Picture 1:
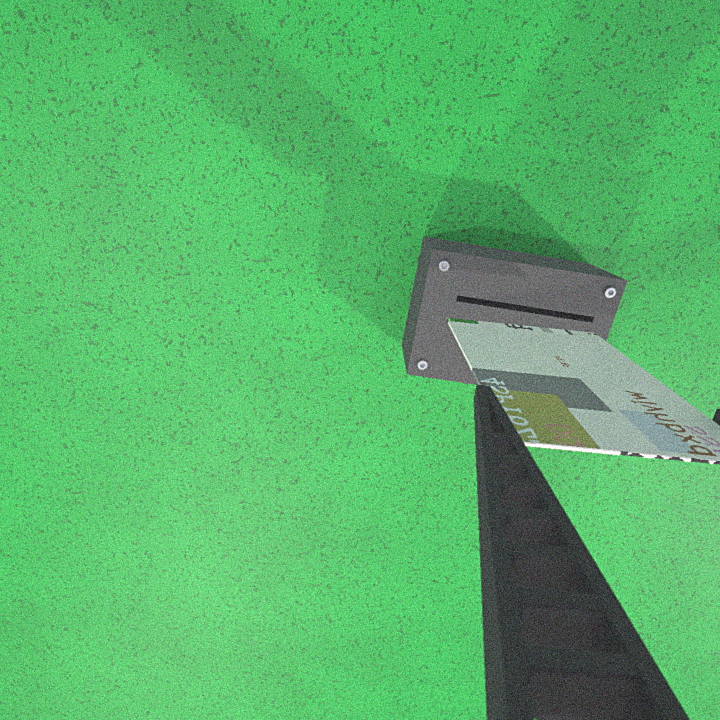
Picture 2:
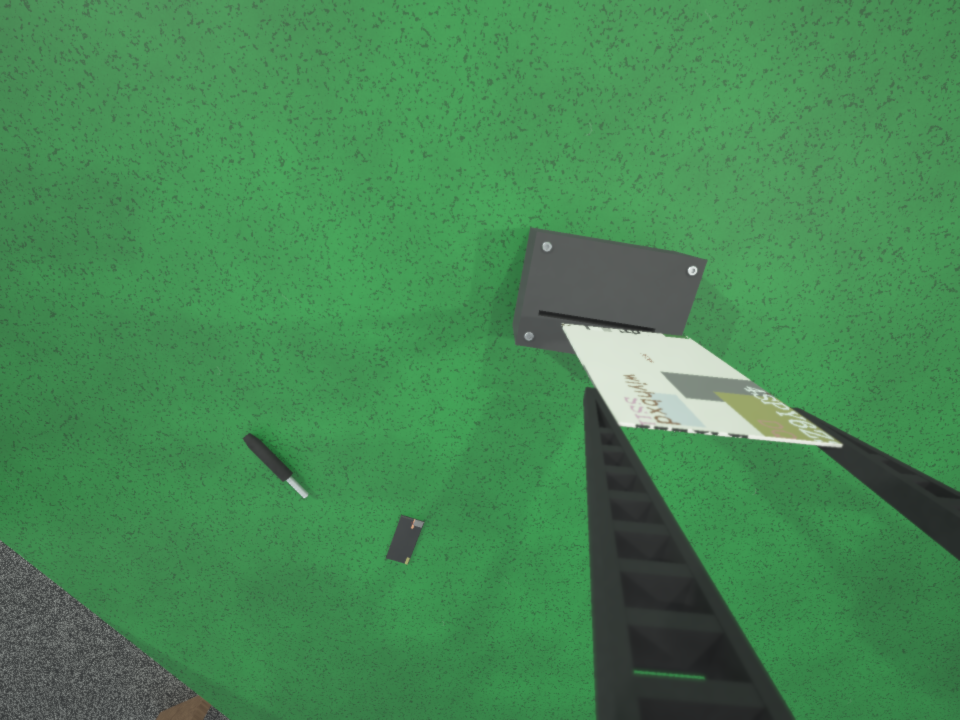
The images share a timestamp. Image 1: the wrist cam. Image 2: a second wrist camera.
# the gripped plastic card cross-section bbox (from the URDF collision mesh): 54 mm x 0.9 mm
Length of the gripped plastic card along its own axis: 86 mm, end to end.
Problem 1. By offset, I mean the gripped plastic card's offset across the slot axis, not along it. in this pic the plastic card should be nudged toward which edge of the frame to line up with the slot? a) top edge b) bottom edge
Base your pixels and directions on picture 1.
a
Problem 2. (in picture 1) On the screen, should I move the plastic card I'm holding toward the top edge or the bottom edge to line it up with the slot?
top
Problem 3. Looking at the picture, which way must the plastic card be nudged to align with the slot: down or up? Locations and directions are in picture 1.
Up
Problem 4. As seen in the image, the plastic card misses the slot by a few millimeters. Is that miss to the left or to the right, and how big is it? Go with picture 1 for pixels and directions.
To the left, 7 mm
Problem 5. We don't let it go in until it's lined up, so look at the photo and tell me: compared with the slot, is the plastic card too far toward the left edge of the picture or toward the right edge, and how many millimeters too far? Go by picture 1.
Toward the left edge, 7 mm
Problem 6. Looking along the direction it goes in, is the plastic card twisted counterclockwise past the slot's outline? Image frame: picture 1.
Yes.
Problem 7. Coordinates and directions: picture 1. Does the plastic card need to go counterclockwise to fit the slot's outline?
No
